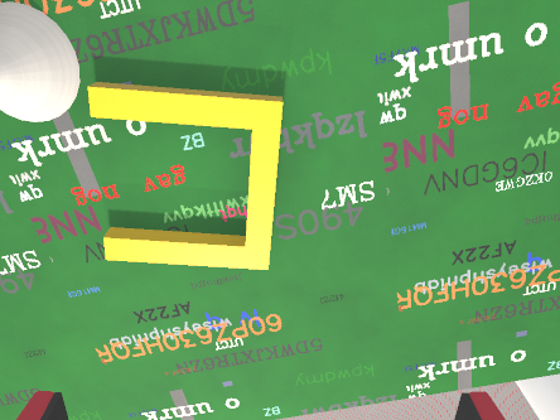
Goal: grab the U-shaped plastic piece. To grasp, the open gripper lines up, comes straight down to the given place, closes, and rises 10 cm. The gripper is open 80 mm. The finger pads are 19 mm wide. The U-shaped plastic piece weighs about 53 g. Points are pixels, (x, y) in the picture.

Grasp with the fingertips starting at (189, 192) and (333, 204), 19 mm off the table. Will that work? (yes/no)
no
